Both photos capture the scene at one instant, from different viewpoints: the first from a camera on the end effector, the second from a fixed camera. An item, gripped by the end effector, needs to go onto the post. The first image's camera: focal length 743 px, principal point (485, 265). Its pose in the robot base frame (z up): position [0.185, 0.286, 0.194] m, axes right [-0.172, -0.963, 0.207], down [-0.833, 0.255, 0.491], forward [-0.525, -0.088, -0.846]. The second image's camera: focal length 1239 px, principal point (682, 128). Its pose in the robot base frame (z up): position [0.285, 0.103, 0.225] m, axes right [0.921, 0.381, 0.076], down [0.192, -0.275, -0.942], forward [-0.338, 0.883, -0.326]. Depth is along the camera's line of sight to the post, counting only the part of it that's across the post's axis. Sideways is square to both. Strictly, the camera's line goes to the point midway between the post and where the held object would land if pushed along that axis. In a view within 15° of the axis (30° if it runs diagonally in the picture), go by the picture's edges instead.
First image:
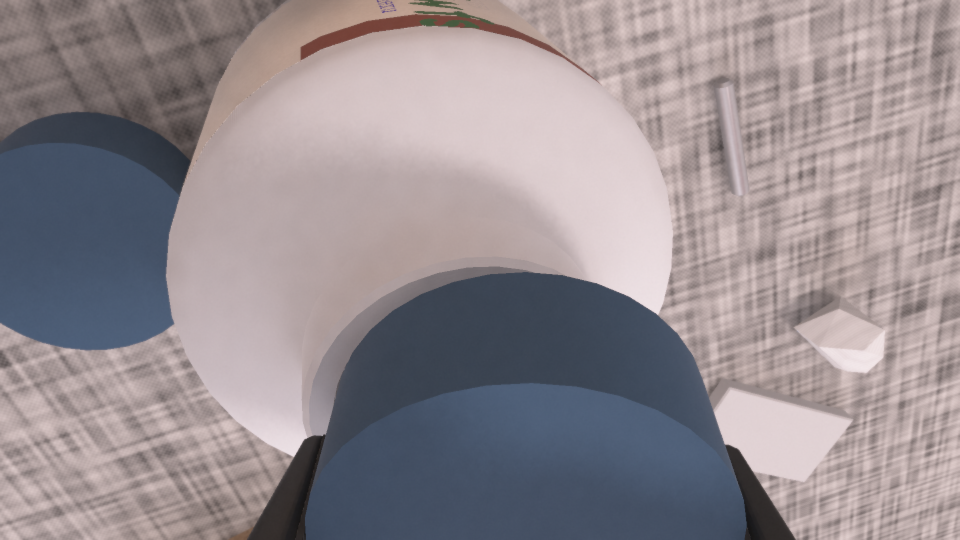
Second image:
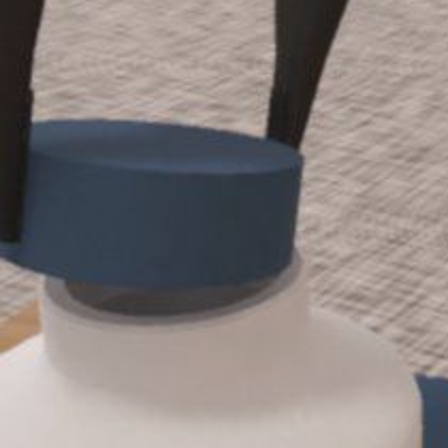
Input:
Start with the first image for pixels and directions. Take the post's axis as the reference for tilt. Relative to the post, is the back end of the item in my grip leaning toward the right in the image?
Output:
No
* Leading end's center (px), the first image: (519, 423)
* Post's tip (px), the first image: (470, 403)
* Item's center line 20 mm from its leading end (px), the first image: (523, 533)
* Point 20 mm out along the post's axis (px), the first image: (497, 497)
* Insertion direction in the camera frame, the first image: [-0.21, -0.49, 0.85]
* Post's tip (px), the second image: (177, 268)
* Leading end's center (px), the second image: (148, 250)
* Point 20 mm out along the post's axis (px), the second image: (172, 179)
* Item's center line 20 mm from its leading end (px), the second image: (158, 154)
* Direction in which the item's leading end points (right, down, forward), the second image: [-0.15, 0.98, 0.11]
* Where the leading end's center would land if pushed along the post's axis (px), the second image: (150, 279)
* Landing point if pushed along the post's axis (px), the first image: (509, 396)
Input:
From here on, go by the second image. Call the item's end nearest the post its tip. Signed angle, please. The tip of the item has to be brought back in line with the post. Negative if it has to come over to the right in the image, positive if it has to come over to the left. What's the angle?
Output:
-9°
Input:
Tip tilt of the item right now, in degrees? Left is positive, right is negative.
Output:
+9°
